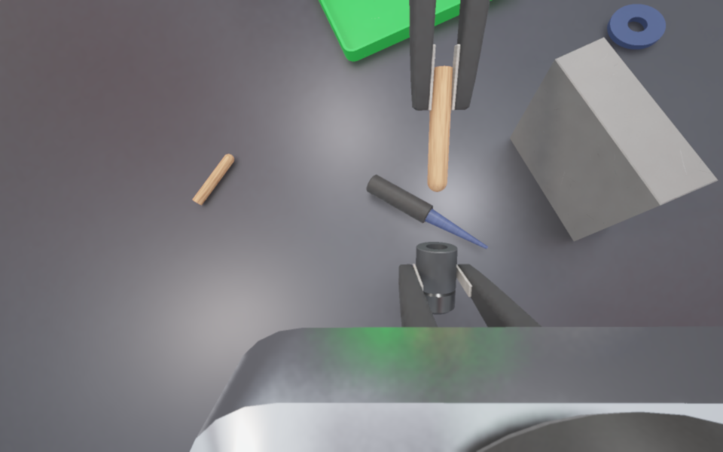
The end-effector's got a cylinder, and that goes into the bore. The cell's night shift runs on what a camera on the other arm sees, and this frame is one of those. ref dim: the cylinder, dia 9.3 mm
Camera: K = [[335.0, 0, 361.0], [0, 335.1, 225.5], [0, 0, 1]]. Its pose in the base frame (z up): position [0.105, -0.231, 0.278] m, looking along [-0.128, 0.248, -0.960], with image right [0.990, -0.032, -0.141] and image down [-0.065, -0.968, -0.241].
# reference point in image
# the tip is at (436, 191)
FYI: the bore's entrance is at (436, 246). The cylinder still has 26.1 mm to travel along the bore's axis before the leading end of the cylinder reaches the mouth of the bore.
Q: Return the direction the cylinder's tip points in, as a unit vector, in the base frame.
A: [-0.08, -0.90, -0.44]
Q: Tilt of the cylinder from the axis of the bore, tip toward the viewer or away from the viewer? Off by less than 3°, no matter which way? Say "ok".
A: ok
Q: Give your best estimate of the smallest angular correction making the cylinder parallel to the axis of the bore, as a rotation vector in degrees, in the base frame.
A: [0, 0, 0]
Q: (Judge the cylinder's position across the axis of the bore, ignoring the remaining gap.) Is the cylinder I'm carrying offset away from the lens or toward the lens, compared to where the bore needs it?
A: It's offset away from the lens.
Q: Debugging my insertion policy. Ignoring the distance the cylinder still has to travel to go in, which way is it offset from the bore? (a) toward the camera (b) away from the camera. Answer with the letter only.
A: b
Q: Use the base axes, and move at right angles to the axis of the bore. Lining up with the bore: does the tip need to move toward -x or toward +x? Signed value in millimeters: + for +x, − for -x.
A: 0
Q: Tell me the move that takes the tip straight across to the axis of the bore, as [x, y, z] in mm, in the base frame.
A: [0.4, -1.8, 3.6]
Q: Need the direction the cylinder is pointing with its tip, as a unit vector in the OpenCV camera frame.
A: [0.01, 0.98, 0.21]
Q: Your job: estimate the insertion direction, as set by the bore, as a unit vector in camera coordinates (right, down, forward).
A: [0.01, 0.98, 0.20]
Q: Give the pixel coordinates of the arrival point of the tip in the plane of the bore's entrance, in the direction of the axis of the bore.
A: (435, 244)
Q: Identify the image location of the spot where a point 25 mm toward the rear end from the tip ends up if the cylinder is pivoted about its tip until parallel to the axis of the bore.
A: (438, 137)
